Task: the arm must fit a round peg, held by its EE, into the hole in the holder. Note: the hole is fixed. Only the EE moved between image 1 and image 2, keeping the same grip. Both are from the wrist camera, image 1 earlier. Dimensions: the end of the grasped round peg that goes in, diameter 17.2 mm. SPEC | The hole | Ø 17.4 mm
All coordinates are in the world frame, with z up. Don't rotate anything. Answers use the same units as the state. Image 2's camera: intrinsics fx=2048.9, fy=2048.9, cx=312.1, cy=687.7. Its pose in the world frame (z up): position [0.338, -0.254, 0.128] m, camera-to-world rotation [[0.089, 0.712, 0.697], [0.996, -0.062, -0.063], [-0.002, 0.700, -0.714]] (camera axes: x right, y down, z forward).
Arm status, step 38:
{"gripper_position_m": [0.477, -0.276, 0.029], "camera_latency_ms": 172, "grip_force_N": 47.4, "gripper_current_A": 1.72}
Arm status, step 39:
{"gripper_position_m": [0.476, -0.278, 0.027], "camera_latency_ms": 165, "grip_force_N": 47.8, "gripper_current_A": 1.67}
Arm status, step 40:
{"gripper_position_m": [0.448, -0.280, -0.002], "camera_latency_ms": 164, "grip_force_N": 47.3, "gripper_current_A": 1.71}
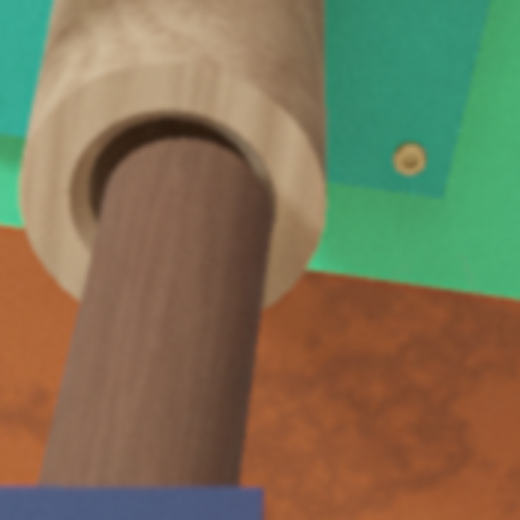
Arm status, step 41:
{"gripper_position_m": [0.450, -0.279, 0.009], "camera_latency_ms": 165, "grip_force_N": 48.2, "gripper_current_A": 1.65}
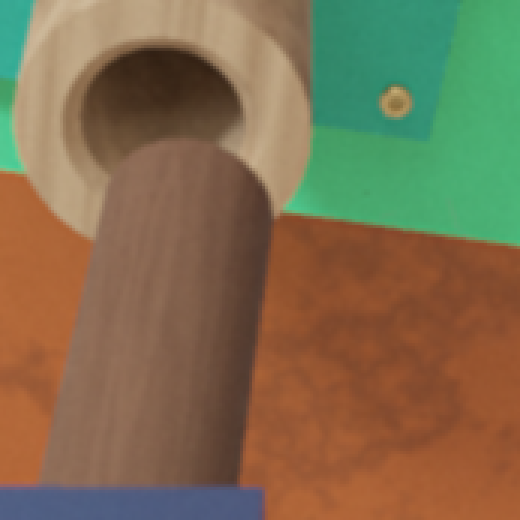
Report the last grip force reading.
48.2 N
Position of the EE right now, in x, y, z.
[0.450, -0.279, 0.009]
